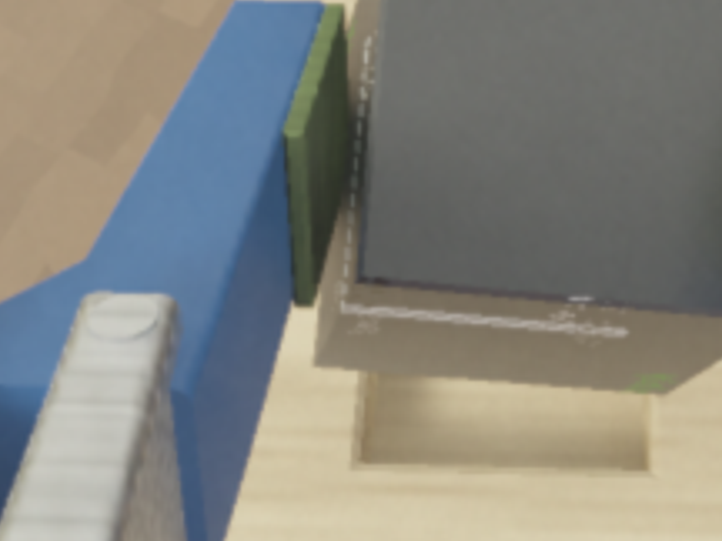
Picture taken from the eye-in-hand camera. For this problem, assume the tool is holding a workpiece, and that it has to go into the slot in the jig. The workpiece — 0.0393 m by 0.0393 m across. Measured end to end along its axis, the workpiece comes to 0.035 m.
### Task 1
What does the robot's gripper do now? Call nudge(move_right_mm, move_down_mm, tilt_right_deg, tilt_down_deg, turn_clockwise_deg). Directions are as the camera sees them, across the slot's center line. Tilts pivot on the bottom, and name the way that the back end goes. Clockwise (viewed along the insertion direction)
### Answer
nudge(0.5, -0.1, -14, -1, 0)

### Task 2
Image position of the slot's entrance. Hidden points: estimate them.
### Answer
[510, 319]

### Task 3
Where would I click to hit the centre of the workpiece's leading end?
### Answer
[499, 210]

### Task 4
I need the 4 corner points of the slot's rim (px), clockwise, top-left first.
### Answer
[382, 183], [648, 190], [651, 469], [358, 461]

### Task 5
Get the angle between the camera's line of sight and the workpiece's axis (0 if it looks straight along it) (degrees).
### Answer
22

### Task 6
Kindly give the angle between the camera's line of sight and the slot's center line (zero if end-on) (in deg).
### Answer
15

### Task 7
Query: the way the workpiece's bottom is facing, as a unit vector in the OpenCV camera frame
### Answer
[-0.25, 0.45, 0.86]

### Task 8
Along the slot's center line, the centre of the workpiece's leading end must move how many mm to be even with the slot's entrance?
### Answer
Hard to tell when looking along the axis: roughly 40 to 63 mm. A side view would help.

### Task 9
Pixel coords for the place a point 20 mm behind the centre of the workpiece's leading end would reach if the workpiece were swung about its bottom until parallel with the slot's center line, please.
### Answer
[495, 146]

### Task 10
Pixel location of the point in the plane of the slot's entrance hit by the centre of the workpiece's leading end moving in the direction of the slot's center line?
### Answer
[507, 320]

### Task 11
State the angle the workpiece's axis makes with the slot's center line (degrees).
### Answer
14

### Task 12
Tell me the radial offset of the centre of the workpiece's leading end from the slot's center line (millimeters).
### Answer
1
